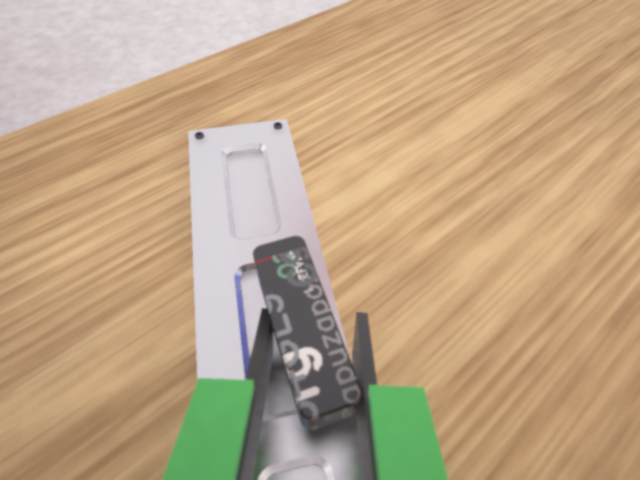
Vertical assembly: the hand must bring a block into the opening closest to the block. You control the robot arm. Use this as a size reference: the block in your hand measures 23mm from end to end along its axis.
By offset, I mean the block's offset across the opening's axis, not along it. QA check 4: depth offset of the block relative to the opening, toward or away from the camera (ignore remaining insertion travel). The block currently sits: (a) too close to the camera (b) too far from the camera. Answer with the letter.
a
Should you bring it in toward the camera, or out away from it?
Out away from it
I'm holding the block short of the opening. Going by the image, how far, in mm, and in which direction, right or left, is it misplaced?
10 mm, right
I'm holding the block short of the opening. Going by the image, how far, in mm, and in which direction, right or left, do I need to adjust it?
10 mm, left
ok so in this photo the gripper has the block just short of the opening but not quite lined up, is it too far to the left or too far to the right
too far to the right
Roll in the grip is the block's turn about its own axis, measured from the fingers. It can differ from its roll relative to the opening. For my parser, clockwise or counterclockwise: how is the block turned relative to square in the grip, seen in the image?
counterclockwise
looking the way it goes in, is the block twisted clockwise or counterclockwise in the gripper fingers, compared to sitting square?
counterclockwise
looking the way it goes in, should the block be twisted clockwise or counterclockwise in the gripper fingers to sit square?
clockwise
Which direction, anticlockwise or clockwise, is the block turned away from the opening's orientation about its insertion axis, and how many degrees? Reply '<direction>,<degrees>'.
anticlockwise,7
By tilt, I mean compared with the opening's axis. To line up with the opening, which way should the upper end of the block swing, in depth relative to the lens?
Away from the lens
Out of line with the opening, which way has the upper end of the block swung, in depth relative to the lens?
Toward the lens
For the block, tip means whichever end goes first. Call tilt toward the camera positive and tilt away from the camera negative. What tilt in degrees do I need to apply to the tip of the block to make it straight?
+5°
